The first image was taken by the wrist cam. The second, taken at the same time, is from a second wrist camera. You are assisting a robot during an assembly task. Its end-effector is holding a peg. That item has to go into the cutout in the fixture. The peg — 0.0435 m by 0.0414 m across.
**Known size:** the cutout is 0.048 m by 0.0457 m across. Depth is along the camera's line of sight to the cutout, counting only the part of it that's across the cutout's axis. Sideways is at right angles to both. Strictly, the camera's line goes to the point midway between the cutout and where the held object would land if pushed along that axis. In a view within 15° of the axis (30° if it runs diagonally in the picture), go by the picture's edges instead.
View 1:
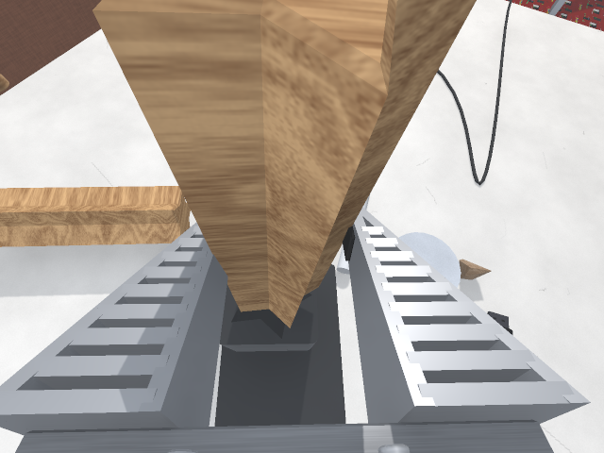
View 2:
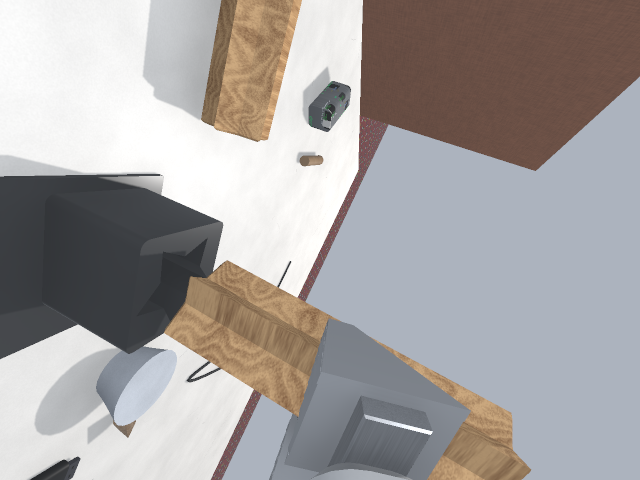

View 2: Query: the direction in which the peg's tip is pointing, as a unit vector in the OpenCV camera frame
[-0.88, -0.43, 0.20]
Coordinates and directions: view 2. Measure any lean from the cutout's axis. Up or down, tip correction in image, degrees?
Down 3°
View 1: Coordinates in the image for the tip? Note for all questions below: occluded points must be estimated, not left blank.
[276, 287]
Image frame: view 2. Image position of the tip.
[199, 298]
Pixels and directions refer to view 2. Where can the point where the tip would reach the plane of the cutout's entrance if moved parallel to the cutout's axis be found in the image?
[180, 289]
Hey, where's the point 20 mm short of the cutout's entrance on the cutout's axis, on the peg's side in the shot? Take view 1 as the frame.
[266, 286]
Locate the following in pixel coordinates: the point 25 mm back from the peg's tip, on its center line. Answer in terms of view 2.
[241, 323]
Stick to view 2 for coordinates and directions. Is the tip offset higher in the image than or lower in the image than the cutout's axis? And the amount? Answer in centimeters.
0.31 cm lower
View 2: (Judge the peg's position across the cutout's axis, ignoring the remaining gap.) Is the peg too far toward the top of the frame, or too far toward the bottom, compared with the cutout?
Too far toward the bottom
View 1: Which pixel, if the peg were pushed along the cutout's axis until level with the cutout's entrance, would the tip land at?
[277, 292]
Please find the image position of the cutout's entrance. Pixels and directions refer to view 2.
[180, 281]
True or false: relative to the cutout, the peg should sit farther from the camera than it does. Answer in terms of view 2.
False
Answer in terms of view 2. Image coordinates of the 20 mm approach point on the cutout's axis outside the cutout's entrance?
[214, 299]
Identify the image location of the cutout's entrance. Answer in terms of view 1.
[268, 295]
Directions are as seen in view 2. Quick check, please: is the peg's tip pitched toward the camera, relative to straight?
Yes
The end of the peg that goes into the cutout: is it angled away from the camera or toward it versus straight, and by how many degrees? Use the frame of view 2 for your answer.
Toward the camera, 2°
